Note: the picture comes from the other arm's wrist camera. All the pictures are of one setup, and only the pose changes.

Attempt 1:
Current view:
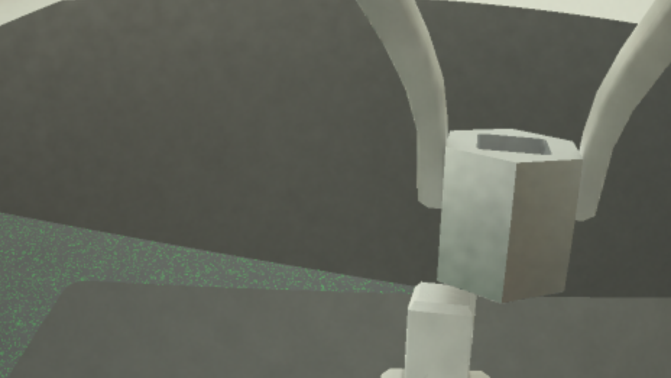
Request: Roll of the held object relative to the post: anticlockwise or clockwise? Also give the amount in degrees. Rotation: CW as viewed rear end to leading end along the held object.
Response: 1 deg anticlockwise
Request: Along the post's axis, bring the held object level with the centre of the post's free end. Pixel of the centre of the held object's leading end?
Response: (497, 296)
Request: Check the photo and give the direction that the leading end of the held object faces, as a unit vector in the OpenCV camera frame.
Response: [-0.04, 0.92, 0.38]

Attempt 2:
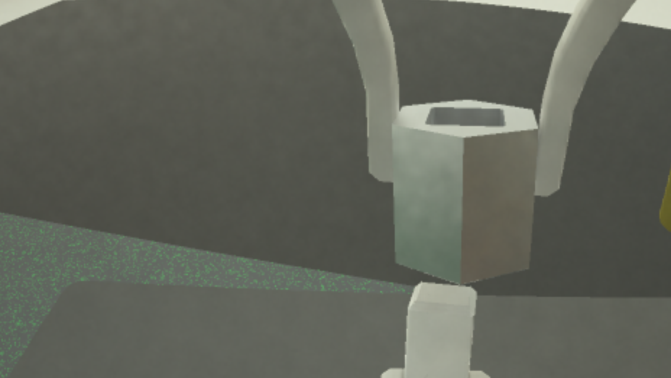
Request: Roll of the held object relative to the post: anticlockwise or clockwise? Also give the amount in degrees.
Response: 1 deg anticlockwise
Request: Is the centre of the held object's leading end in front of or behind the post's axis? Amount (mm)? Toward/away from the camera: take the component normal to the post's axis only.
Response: 2.8 mm in front
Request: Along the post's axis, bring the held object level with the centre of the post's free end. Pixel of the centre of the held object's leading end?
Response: (459, 300)
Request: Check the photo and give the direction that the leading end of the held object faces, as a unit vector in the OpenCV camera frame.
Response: [0.02, 0.90, 0.43]

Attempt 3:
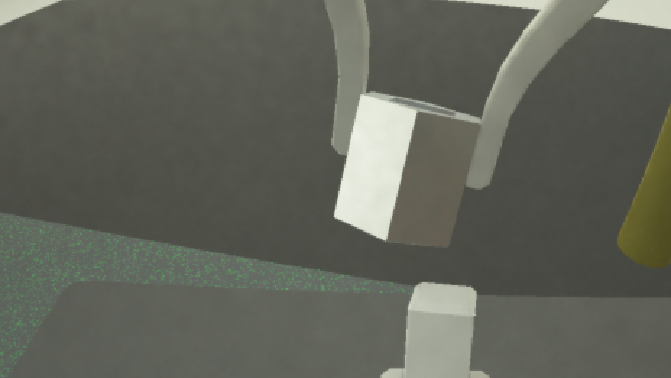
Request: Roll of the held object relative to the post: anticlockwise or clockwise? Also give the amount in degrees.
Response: 1 deg anticlockwise
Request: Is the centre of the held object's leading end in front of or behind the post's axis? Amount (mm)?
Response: 12.3 mm behind
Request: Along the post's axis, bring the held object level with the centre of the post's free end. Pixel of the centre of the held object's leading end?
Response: (393, 268)
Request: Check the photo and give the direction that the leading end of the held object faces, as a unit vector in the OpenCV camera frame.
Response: [-0.23, 0.93, 0.29]

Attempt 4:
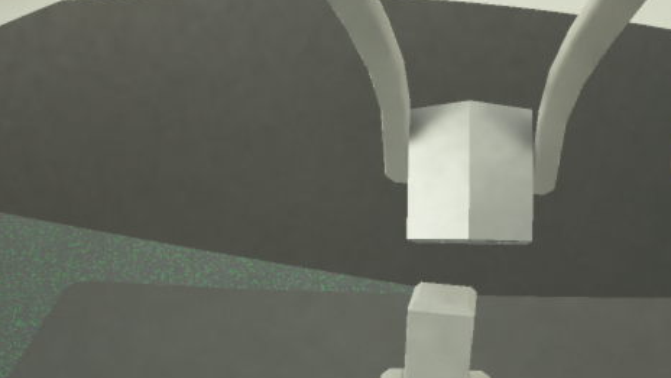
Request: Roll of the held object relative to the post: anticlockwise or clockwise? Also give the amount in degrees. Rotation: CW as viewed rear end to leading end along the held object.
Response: 0 deg
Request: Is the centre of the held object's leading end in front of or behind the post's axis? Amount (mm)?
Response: 5.4 mm behind
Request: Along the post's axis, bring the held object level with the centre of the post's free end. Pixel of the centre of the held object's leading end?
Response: (466, 285)
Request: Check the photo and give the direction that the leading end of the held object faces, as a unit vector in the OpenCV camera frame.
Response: [-0.02, 1.00, -0.01]

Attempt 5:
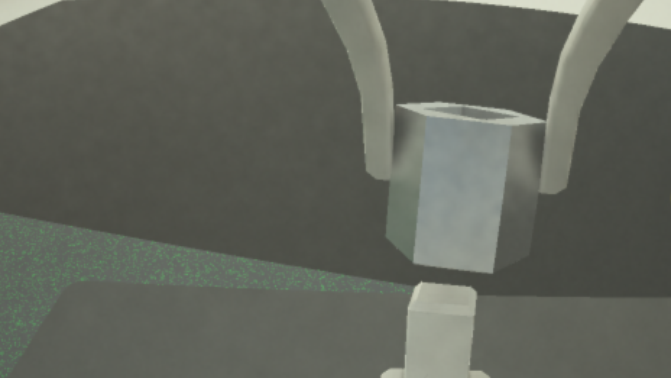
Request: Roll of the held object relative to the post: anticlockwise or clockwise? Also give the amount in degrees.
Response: 30 deg clockwise
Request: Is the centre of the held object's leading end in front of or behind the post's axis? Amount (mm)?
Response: 1.7 mm in front
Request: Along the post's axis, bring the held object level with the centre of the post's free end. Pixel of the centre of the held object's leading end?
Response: (452, 297)
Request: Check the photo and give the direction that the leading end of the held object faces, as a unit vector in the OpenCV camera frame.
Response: [-0.08, 0.94, 0.33]

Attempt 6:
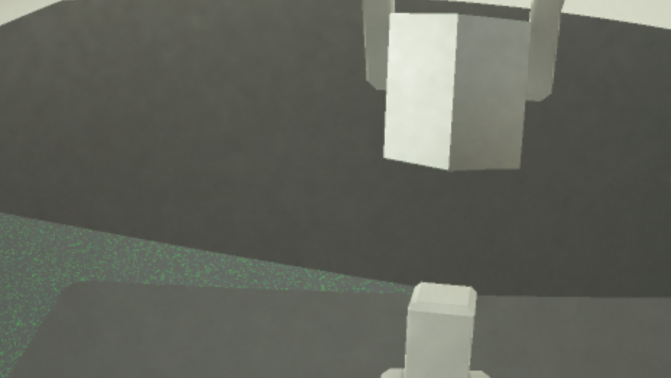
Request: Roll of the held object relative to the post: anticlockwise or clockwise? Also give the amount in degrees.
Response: 0 deg
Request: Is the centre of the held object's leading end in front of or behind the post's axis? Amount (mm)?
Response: 0.0 mm
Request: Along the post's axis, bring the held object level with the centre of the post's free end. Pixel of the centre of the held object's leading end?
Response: (444, 293)
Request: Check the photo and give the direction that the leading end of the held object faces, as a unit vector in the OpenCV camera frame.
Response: [-0.05, 0.95, 0.31]

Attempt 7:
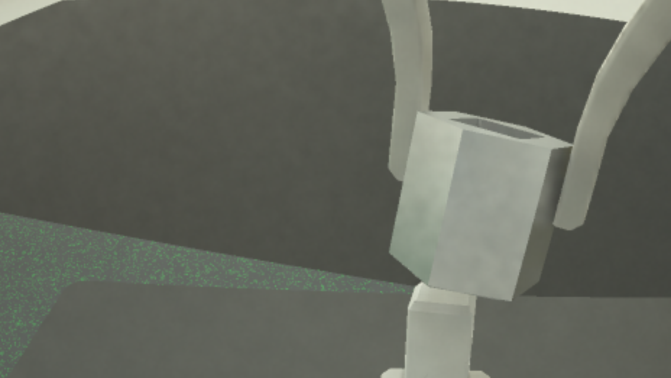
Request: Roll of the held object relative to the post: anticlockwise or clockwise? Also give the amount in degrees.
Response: 23 deg clockwise
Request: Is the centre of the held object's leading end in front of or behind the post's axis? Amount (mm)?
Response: 9.6 mm in front
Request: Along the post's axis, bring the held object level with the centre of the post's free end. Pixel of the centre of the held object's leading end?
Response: (460, 315)
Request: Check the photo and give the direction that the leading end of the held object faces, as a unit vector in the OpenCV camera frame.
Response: [-0.19, 0.93, 0.32]

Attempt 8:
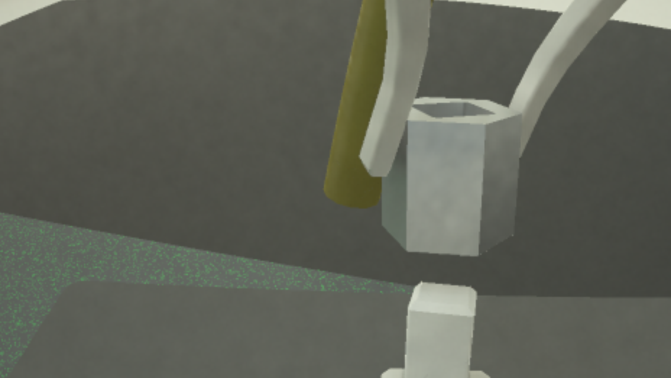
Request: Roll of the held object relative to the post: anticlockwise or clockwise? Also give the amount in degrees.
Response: 30 deg anticlockwise
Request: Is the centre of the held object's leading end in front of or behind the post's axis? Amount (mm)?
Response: 10.1 mm behind
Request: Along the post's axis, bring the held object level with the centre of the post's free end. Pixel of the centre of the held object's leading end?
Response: (444, 275)
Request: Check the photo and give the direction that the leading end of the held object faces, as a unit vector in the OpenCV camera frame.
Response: [-0.01, 0.91, 0.40]
